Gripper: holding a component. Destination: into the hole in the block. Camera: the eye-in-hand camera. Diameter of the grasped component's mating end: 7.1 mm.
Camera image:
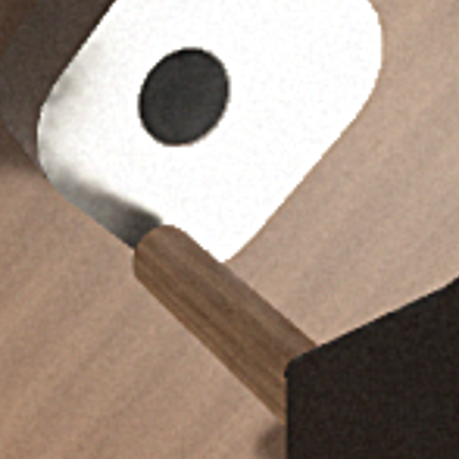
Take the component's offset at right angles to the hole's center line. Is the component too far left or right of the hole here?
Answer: left
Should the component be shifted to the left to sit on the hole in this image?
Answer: No
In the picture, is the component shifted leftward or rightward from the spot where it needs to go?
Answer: It's shifted leftward.
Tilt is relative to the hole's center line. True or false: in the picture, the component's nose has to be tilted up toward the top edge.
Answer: False
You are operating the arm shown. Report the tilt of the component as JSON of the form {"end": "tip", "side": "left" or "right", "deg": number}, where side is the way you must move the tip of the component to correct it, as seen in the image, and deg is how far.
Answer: {"end": "tip", "side": "right", "deg": 7}
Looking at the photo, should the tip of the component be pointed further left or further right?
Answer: It should be pointed further right.
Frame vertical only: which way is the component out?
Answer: Toward the bottom
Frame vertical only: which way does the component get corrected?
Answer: Toward the top
